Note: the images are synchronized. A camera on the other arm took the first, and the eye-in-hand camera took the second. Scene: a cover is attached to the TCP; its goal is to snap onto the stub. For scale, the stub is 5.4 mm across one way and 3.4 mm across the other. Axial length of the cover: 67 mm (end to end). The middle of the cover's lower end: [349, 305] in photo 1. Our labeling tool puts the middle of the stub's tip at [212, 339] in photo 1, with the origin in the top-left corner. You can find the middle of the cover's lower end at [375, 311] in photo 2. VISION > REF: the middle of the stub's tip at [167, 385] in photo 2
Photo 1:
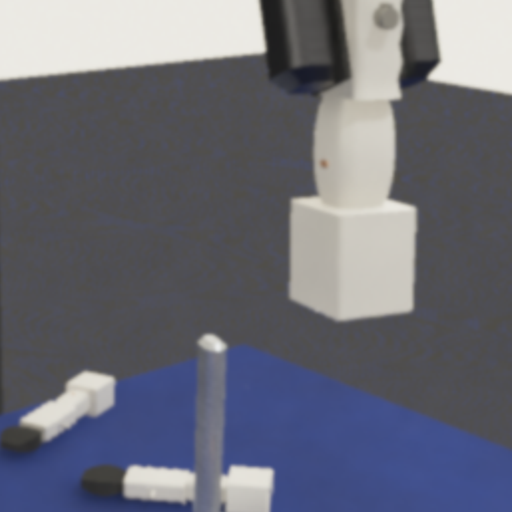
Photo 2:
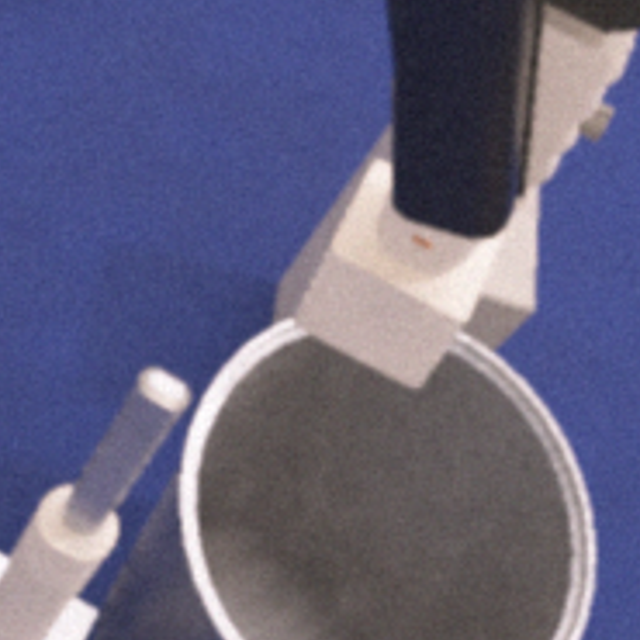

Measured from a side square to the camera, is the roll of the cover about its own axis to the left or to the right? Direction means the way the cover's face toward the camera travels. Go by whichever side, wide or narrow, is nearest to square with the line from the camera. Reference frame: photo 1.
Right

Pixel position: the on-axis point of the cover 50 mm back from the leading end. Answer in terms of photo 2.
[559, 6]

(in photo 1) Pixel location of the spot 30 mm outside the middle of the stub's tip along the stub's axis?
[218, 141]

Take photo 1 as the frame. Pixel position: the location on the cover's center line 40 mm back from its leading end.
[357, 18]

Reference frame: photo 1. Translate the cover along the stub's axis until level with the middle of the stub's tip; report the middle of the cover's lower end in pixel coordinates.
[346, 359]

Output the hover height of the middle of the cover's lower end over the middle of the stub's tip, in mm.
8.3 mm

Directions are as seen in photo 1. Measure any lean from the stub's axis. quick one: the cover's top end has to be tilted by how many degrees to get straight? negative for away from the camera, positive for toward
+4°

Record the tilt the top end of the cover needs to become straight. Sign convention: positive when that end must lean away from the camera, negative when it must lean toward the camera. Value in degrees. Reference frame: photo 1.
-4°

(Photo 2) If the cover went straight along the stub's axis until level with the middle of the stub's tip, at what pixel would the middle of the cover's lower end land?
[347, 344]

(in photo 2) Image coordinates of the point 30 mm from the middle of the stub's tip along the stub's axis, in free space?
[257, 245]

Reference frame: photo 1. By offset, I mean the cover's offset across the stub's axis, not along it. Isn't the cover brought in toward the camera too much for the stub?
Yes

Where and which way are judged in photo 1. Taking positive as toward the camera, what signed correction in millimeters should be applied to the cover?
-5.8 mm

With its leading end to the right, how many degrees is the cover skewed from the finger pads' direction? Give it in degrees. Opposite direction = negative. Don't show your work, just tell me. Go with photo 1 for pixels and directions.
0

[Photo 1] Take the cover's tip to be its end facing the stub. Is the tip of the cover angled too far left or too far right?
Too far right

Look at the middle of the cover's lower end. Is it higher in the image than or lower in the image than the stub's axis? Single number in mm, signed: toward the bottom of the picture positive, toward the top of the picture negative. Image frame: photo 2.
-7.6

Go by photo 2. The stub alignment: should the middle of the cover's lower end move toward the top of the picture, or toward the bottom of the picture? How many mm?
Down, 7.6 mm

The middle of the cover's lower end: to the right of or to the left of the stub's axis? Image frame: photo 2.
Right
